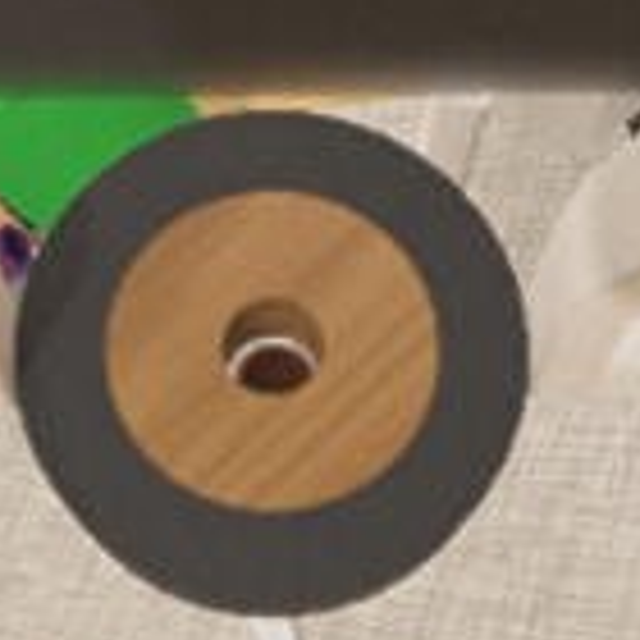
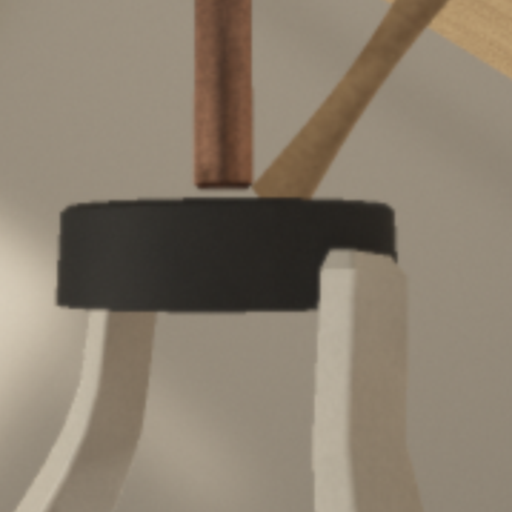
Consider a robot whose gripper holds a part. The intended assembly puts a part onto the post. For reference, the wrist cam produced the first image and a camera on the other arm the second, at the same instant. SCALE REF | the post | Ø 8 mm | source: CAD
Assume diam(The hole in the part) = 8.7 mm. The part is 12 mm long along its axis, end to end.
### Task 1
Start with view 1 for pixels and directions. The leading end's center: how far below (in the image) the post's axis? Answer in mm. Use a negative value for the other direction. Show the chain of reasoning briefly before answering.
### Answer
Leading end at (273, 382), post at (274, 381)
Gap along the axis ≈ 2.3 mm
Pushed straight on, it lands at (273, 388)
Its miss has a component of 7.9 px down in the image
Scale that way ≈ 10.3 px/mm
Offset = 7.9 / 10.3 = 0.8 mm
Final answer: 0.8
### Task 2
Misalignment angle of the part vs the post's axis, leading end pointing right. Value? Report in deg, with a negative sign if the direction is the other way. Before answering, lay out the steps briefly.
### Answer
Leading end at (273, 382)
10 mm back along its center line: (273, 352)
If it were straight, that would be at (273, 352)
The difference has a component of 0.1 px right
At about 11.74 px/mm, that's 0.1 / 11.74 = 0.0 mm
Its rear end leans asin(0.0 / 10) = 0° that way
Final answer: 0
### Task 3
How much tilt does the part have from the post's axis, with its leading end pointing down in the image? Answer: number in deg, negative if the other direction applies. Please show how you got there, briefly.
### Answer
Leading end at (273, 382)
10 mm back along its center line: (273, 352)
If it were straight, that would be at (273, 352)
The difference has a component of 0.6 px up in the image
At about 11.29 px/mm, that's 0.6 / 11.29 = 0.1 mm
Its rear end leans asin(0.1 / 10) = 1° that way, so its leading end points down in the image
Final answer: 1
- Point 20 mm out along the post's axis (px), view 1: (273, 317)
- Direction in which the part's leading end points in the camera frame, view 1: [-0.03, 0.24, 0.97]
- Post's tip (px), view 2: (223, 189)
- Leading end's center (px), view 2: (227, 207)
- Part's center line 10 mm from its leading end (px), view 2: (228, 287)
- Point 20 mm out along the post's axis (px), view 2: (224, 352)
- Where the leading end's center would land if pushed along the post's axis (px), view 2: (227, 189)
